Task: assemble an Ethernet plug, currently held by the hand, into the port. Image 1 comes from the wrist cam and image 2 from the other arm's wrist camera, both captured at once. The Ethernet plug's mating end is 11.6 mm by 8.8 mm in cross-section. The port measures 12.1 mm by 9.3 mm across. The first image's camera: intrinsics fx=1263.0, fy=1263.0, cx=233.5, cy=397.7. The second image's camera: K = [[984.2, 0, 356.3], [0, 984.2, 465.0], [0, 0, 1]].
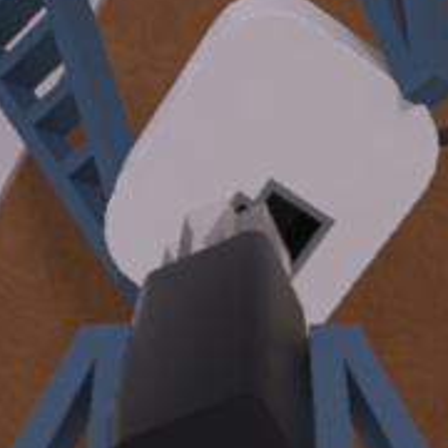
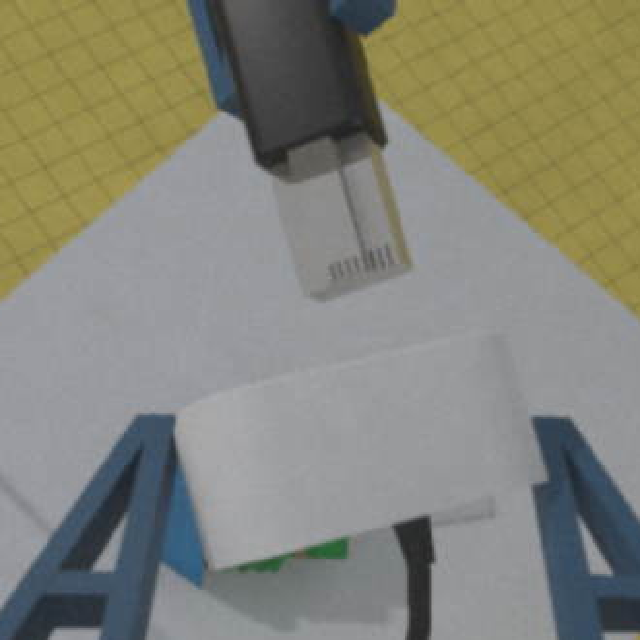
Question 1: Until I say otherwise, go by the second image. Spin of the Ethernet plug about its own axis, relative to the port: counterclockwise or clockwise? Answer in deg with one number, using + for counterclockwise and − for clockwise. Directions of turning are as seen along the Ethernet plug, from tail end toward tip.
-32

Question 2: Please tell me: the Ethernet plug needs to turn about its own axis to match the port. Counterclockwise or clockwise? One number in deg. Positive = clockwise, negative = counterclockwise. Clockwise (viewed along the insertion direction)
-32

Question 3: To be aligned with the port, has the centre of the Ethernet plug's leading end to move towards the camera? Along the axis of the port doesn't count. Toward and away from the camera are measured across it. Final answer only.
No

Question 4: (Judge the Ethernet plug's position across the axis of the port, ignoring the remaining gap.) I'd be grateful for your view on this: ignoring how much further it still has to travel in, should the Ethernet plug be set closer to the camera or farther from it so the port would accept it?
farther

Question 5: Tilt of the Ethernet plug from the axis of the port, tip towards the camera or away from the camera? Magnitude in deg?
0°

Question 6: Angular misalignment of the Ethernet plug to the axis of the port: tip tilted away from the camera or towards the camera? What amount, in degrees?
0°

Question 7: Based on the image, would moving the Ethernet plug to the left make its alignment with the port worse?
No

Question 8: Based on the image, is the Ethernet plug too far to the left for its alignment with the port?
No
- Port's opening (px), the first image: [268, 248]
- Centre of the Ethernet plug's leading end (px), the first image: [227, 249]
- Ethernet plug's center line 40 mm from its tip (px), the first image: [214, 414]
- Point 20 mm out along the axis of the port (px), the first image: [268, 312]
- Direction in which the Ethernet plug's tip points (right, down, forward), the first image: [0.02, -0.43, 0.90]
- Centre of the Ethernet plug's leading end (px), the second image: [358, 283]
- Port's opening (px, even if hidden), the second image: [372, 381]
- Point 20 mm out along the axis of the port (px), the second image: [328, 218]
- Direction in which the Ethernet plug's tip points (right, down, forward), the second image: [0.26, 0.96, -0.05]
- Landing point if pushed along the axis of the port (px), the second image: [382, 372]
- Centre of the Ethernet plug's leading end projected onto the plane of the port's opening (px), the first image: [230, 220]
